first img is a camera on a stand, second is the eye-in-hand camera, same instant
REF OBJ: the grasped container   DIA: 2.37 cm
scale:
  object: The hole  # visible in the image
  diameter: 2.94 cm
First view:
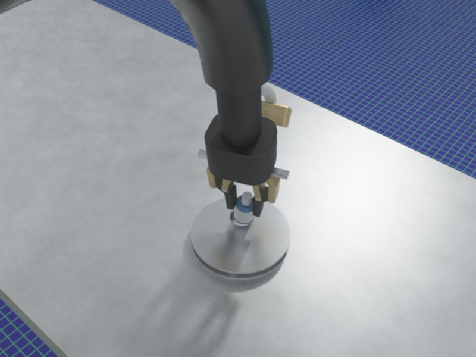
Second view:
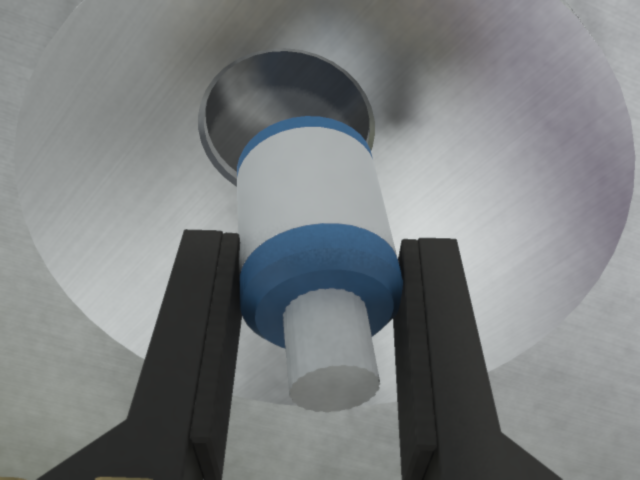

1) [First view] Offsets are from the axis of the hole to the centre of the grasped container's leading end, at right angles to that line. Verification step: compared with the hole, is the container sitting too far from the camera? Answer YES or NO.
NO
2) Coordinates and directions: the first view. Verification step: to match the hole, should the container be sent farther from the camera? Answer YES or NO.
YES
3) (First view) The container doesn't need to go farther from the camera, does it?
Yes, it does.
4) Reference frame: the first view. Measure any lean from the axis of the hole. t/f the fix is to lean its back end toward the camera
false
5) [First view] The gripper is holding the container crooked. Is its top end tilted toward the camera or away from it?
toward
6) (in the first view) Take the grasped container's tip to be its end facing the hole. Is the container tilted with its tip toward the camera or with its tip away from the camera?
It's tilted 8.2° with its tip away from the camera.
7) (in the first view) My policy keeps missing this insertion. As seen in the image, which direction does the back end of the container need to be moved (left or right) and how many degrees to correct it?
Left, 5.1 degrees
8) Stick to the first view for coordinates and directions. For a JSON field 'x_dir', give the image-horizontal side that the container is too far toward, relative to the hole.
right
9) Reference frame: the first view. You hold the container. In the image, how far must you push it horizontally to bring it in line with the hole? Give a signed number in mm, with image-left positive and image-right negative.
+1.9 mm
